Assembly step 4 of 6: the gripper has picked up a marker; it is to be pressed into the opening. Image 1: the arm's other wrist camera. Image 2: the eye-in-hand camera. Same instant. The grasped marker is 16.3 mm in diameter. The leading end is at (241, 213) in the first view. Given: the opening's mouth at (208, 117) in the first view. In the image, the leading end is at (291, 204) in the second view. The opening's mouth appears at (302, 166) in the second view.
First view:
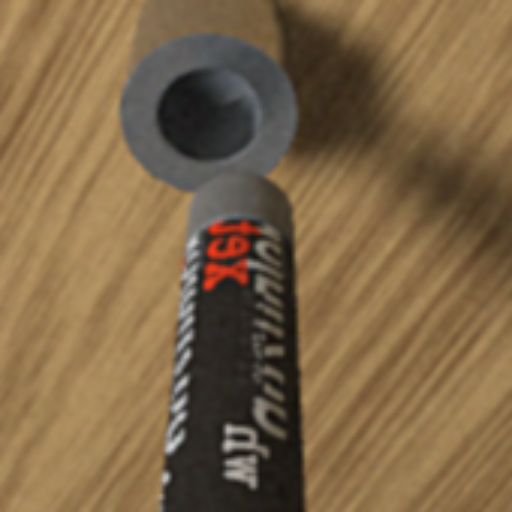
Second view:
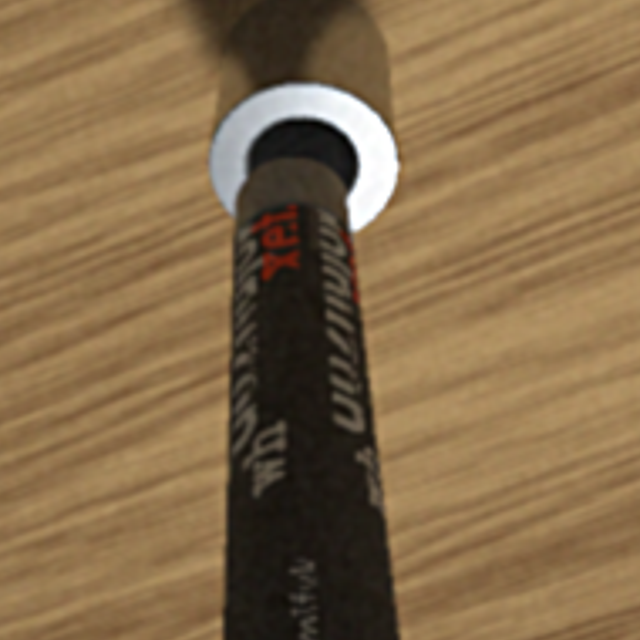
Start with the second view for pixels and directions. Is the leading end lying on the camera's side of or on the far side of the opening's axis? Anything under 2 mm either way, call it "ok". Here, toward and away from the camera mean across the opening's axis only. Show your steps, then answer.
The second view: leading end at (291, 204), opening at (302, 166)
The first view: leading end at (241, 213), opening at (208, 117)
Let g be the gap along the axis, d the offset away from the second view's camera, and s the offset to the right in the second view
s ≈ -1.5 mm
In the second view it looks 5.4 mm out along the axis: 0.53 g + 0.85 d + 0.01 s = 5.4
In the first view it looks 14.6 mm out along the axis: 0.43 g - 0.74 d + 0.52 s = 14.6
Solving: g = 22.5 mm, d = -7.7 mm
Answer: camera's side

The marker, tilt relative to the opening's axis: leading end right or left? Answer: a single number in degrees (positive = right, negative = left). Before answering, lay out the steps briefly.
Leading end at (291, 204)
50 mm back along its center line: (302, 449)
If it were straight, that would be at (279, 464)
The difference has a component of 22.6 px right
At about 9.2 px/mm, that's 22.6 / 9.2 = 2.5 mm
Its rear end leans asin(2.5 / 50) = 3° that way, so its leading end points left
Answer: -3

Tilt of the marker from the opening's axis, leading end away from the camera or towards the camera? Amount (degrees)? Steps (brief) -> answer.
If it were straight, the marker would be seen about 34° from end-on
It's seen about 31° from end-on
Its rear end leans 34 - 31 = 3° towards the camera, so its leading end points away from the camera
Answer: 3 degrees away
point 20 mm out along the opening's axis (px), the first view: (205, 172)
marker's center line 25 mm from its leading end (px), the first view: (238, 315)
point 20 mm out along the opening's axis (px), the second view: (300, 240)
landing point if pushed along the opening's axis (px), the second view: (295, 123)
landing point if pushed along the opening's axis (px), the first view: (240, 148)

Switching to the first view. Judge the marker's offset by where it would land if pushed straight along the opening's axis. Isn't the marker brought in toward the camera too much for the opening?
No

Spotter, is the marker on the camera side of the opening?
No
